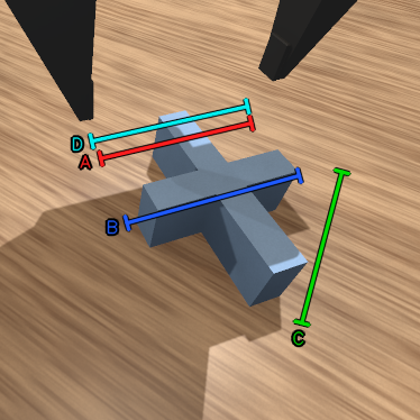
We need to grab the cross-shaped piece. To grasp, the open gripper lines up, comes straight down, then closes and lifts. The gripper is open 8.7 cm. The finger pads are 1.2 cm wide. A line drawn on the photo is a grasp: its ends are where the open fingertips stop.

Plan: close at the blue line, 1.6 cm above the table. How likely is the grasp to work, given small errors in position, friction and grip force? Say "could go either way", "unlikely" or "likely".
likely
